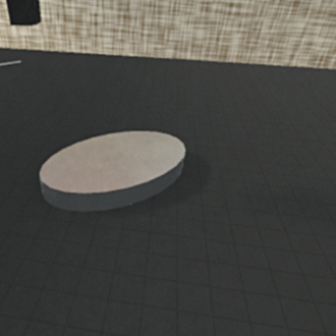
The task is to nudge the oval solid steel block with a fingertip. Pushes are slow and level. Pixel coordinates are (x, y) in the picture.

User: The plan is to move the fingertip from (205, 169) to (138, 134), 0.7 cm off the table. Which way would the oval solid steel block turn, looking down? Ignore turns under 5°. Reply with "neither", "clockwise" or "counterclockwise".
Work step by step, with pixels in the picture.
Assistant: In the picture, it goes mostly left.
The center of mass is at (117, 165).
The push's line passes above the center of mass.
Pushing left, above the center of mass, turns it counterclockwise.
Answer: counterclockwise
